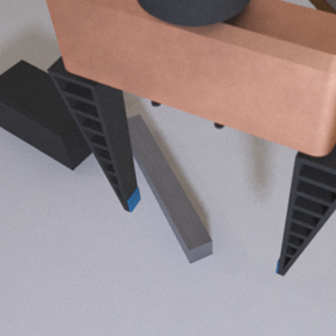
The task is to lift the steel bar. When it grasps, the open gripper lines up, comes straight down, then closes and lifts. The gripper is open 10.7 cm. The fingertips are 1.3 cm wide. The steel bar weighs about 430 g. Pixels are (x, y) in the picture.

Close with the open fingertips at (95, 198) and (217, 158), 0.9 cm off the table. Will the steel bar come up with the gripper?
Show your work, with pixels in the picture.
Way in: clear.
The fingers overlap it by 1.1 cm from their tips.
Width at the pads: 1.9 cm
Once gripped, the pads press on it head-on.
Weight: about 430 g
Center of mass: (163, 182), 0.7 cm horizontally from the middle of where it's gripped
The pads can hold that.
Answer: Yes.
